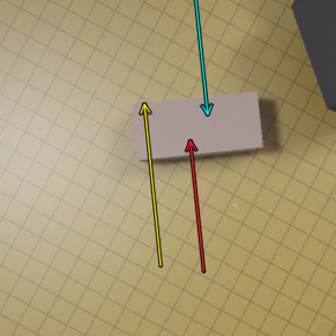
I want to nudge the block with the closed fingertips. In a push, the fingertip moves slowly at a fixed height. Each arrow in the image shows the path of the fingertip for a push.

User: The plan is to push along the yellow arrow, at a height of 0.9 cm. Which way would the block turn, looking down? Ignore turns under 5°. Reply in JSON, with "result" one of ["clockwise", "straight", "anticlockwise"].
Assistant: {"result": "clockwise"}
